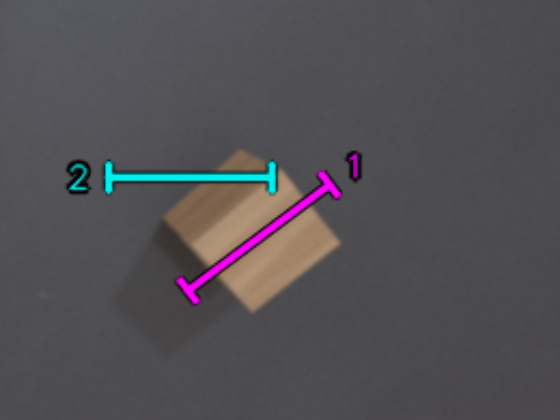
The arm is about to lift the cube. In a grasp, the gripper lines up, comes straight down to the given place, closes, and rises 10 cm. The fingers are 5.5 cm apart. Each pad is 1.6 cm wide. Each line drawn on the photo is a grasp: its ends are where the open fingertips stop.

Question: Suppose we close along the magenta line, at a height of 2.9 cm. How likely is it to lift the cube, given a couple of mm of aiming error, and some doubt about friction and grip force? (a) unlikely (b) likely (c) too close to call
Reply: b
